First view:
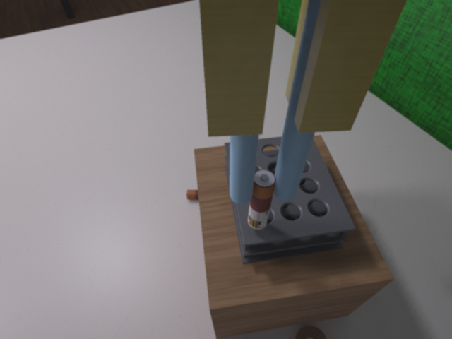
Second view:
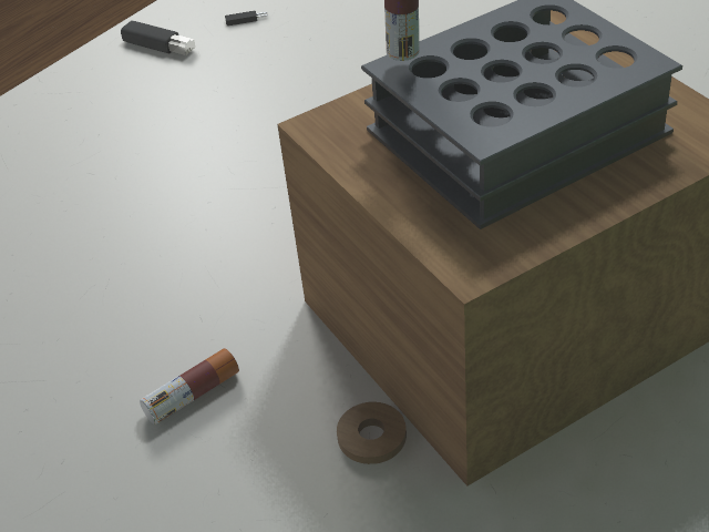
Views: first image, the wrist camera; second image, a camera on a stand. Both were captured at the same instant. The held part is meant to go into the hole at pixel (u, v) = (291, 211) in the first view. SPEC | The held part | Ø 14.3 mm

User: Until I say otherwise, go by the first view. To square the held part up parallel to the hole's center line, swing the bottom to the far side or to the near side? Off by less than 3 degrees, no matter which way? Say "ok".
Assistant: ok
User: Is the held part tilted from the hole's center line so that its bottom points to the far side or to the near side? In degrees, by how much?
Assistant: 1 degree to the near side
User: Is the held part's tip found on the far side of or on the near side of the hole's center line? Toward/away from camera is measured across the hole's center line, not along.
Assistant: Near side
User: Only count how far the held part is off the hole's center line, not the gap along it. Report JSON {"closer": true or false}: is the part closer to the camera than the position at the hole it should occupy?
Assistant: {"closer": true}
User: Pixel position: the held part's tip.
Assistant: [257, 221]
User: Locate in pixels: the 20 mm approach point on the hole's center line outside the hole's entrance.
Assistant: [295, 196]
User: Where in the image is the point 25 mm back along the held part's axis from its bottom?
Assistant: [260, 201]
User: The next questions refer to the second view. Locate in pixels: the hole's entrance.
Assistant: [459, 89]
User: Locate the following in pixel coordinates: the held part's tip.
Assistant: [402, 52]
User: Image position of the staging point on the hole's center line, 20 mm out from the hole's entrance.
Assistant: [458, 48]
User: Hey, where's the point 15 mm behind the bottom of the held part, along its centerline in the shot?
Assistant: [402, 21]
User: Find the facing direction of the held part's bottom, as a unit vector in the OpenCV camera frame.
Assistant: [0.05, 0.73, 0.68]
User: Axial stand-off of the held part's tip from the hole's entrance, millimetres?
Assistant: 7 mm
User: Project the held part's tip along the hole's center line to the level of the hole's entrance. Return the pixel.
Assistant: [403, 66]
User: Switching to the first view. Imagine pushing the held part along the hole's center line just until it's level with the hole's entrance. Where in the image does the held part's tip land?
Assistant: [256, 225]
